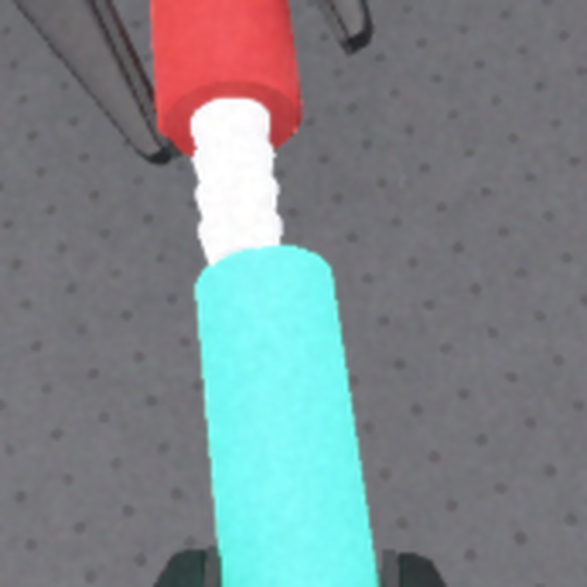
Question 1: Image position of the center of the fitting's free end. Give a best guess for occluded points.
[243, 263]
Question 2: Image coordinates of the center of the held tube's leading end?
[263, 281]
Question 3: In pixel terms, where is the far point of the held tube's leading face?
[266, 315]
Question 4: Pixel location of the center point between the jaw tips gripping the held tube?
[301, 569]
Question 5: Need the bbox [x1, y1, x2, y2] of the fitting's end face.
[210, 245, 276, 281]
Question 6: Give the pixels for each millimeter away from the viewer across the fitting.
5.4
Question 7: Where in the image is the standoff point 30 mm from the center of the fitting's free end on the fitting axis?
[271, 559]
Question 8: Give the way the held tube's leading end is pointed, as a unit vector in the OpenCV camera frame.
[-0.11, -0.78, 0.62]
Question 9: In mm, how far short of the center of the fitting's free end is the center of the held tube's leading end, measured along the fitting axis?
11 mm
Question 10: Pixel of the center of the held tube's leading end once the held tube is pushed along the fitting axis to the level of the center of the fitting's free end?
[253, 176]
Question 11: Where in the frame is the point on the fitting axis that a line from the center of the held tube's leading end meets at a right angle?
[253, 363]
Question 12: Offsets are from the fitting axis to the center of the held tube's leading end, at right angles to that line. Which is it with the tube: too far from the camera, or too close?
Too close to the camera, 15 mm.
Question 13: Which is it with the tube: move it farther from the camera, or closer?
Move it farther from the camera, 15 mm.
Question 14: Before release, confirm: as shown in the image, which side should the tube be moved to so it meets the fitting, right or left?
Left
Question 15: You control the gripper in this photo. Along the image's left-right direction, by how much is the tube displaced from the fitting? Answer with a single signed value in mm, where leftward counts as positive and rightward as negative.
-2 mm
